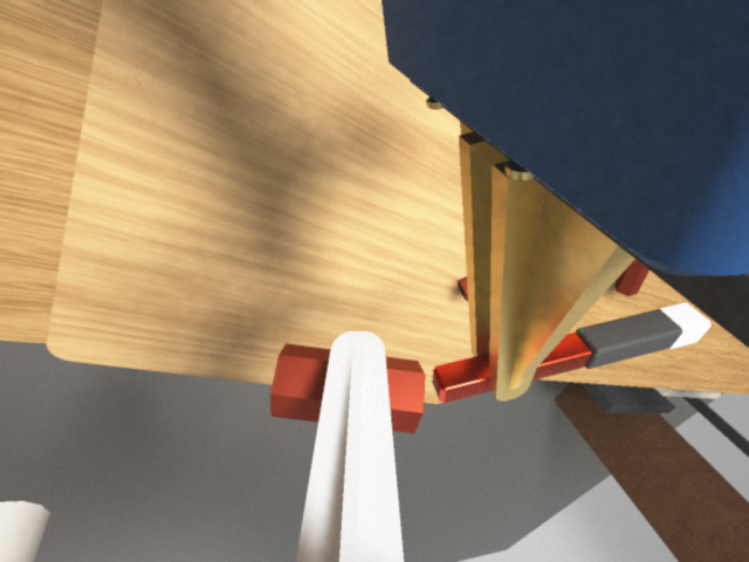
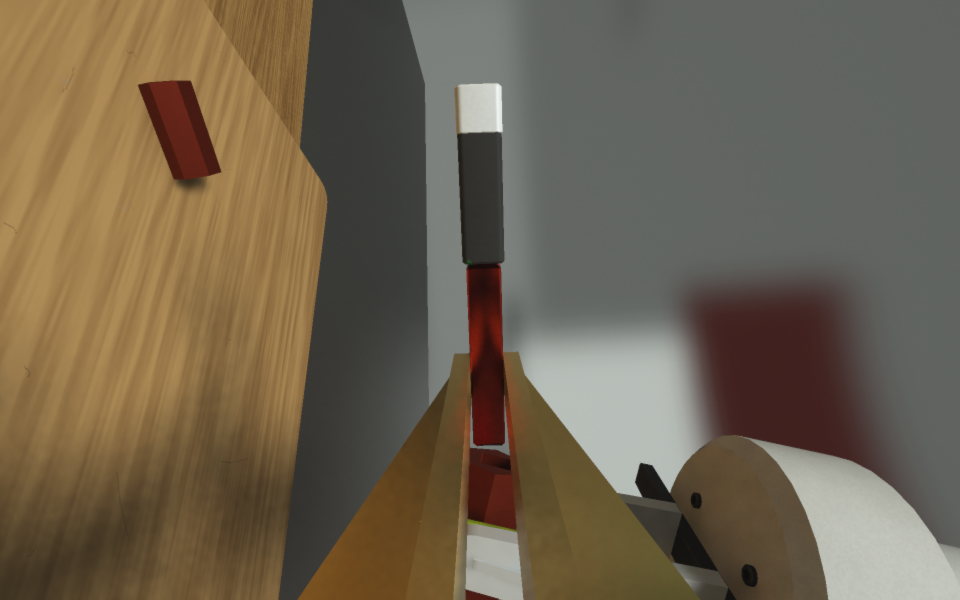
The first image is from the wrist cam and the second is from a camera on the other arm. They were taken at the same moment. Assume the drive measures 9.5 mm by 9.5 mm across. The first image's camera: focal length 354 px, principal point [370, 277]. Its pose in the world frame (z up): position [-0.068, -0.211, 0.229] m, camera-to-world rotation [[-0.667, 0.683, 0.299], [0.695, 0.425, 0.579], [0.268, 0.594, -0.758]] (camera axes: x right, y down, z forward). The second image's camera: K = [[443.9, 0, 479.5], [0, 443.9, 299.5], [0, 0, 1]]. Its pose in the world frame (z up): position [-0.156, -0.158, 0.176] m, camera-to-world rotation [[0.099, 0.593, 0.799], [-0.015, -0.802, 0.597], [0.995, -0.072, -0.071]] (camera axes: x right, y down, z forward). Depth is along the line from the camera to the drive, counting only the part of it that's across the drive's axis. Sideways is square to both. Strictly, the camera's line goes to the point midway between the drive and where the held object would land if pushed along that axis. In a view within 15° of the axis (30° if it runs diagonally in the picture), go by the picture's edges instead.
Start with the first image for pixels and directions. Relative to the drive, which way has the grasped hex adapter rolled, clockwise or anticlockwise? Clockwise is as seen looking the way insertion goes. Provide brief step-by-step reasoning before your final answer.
Across its leading end, its midline runs from [415, 371] to [419, 423]
Matched to the drive, that would run from [415, 370] to [418, 425]
So it's rolled about 5° anticlockwise
So: anticlockwise
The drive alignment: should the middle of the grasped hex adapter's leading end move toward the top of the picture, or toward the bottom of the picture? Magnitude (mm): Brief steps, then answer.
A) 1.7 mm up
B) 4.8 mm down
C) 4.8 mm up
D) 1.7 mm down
Leading end at [417, 395], drive at [436, 385]
Gap along the axis ≈ 7.3 mm
Pushed straight on, it lands at [438, 390]
Its miss has a component of 5.2 px toward the bottom of the picture
Scale that way ≈ 3.15 px/mm
Offset = 5.2 / 3.15 = 1.7 mm
So: A
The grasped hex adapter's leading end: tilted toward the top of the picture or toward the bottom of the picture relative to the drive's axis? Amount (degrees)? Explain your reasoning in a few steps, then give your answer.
Leading end at [417, 395]
30 mm back along its center line: [327, 384]
If it were straight, that would be at [328, 418]
The difference has a component of 32.7 px toward the top of the picture
At about 3.23 px/mm, that's 32.7 / 3.23 = 10.1 mm
Its tail end leans asin(10.1 / 30) = 20° that way, so its leading end points toward the bottom of the picture
So: 20° down
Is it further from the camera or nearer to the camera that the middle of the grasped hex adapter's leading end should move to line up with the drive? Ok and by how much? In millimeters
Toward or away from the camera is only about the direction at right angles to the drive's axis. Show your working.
The first image: leading end at [417, 395], drive at [436, 385]
The second image: leading end at [496, 461], drive at [489, 439]
Let g be the gap along the axis, d the offset away from the first image's camera, and s the offset downward in the first image
s ≈ 1.7 mm
In the first image it looks 6.9 mm out along the axis: 0.98 g + 0.22 d = 6.9
In the second image it looks 6.4 mm out along the axis: 0.87 g - 0.44 d - 0.23 s = 6.4
Solving: g = 7.3 mm, d = -1.0 mm
So: 1.0 mm further
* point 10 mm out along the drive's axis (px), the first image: [407, 392]
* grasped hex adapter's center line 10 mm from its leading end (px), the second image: [488, 492]
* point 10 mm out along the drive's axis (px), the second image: [490, 468]
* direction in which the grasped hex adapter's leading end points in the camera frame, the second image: [0.24, -0.97, 0.01]
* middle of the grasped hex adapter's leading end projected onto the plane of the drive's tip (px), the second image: [495, 439]
